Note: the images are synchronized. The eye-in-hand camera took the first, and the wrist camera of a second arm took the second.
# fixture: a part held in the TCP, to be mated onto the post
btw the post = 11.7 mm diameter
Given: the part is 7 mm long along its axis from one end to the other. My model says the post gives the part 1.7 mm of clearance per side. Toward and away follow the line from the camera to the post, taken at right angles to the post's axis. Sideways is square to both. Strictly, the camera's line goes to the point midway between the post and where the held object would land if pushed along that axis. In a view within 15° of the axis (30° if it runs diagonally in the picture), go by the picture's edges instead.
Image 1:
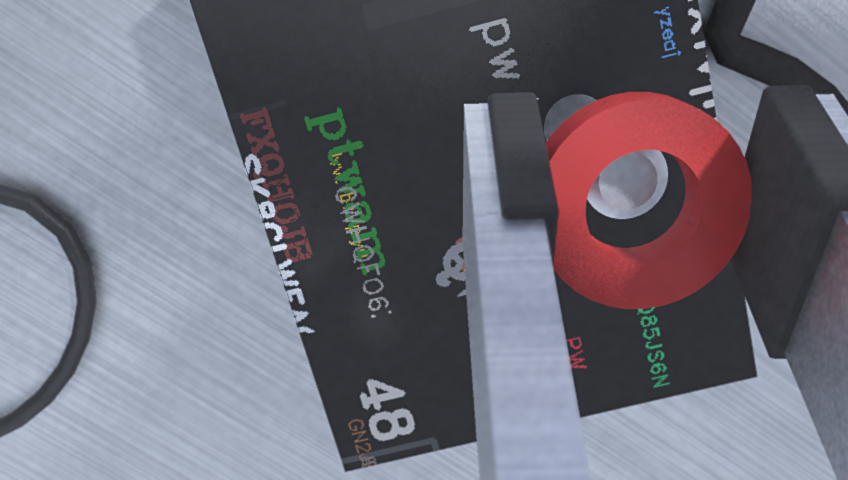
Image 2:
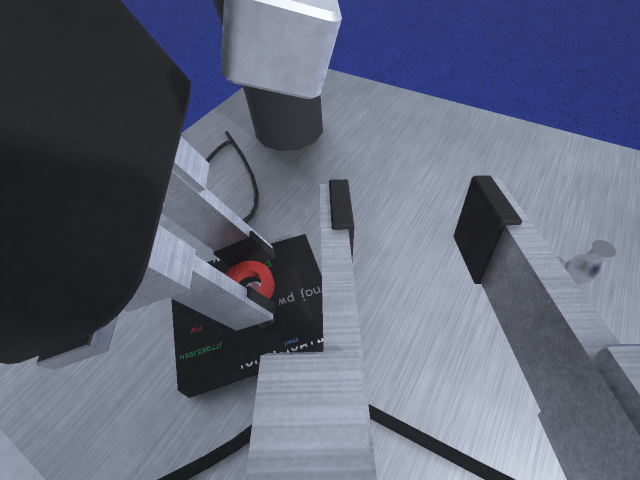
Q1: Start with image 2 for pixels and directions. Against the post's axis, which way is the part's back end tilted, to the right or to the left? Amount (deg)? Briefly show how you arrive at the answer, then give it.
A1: Leading end at x=249, y=288
10 mm back along its center line: x=245, y=279
If it were straight, that would be at x=245, y=279
The difference has a component of 0.3 px to the left
At about 1.94 px/mm, that's 0.3 / 1.94 = 0.2 mm
Its back end leans asin(0.2 / 10) = 1° that way, so its leading end points to the right
=> Left, 1°

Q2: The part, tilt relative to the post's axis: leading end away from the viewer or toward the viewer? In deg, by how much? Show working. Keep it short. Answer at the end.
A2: If it were straight, the part would be seen about 32° from end-on
It's seen about 30° from end-on
Its back end leans 32 - 30 = 2° toward the viewer, so its leading end points away from the viewer
=> Away, 2°
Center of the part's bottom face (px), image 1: x=630, y=194
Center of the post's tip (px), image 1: x=628, y=181
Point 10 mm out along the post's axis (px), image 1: x=646, y=200
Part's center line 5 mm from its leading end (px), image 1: x=640, y=204
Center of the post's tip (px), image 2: x=253, y=288
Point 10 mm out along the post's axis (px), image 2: x=249, y=279
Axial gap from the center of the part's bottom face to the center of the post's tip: 1.2 mm
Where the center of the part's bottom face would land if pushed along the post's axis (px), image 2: x=250, y=289
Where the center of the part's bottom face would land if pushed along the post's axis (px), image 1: x=628, y=192

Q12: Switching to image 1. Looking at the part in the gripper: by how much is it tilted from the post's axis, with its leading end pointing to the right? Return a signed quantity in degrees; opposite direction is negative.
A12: -2
